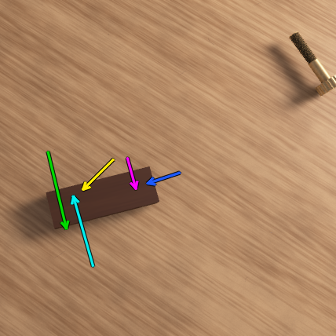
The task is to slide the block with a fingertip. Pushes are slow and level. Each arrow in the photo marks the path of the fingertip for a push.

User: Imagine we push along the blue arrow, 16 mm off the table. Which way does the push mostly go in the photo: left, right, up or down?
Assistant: left

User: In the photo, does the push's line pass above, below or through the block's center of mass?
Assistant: Through it

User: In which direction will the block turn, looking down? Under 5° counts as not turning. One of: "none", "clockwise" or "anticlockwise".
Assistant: none
